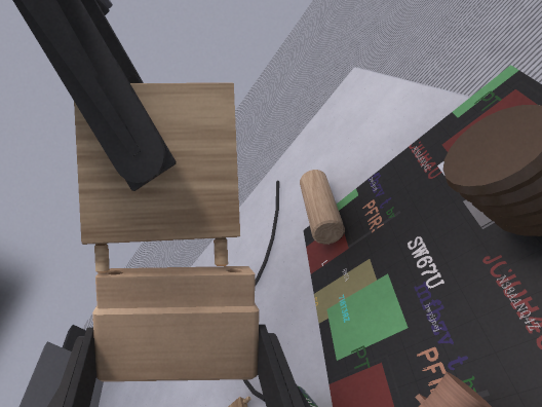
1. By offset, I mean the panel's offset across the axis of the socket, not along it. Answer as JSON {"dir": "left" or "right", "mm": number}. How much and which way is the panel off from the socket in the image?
{"dir": "left", "mm": 3.9}

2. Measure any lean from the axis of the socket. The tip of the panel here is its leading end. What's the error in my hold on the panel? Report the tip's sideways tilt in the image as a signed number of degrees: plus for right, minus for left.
2°

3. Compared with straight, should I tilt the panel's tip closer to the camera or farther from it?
Farther from the camera.

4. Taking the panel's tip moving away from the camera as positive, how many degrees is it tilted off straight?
-10°

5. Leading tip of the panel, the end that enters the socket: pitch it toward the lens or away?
Away
